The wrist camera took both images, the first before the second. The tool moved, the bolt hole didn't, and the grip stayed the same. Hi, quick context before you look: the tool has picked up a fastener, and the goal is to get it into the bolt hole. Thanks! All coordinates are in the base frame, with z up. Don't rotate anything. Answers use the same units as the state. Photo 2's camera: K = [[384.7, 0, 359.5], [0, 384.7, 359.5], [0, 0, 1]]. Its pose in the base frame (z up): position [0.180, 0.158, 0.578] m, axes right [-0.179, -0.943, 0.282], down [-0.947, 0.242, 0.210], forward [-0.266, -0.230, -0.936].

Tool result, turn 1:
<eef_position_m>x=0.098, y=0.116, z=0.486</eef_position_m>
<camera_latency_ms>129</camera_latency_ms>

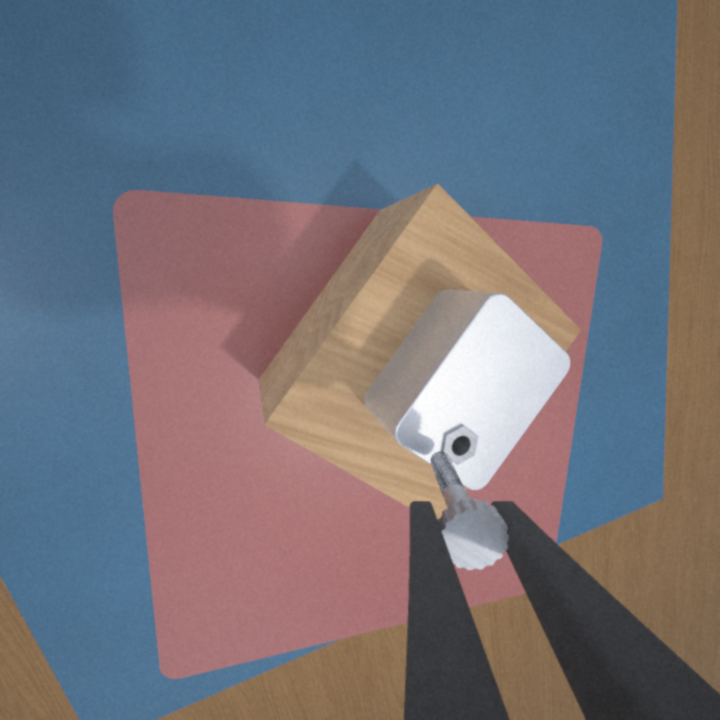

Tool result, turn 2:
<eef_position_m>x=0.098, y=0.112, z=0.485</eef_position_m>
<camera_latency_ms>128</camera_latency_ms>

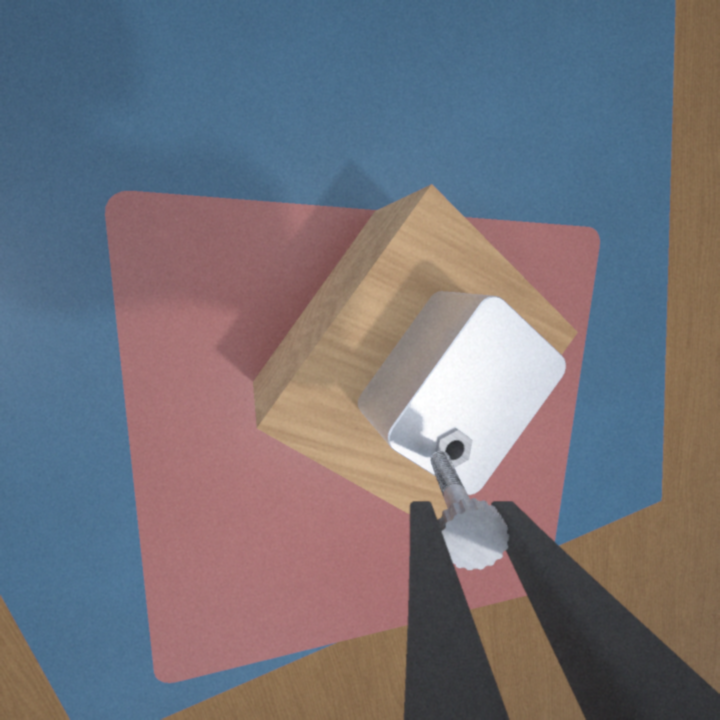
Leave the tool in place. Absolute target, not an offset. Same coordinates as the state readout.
x=0.098, y=0.112, z=0.485

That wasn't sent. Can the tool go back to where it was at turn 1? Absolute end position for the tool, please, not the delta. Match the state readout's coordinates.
x=0.098, y=0.116, z=0.486

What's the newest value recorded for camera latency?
128 ms
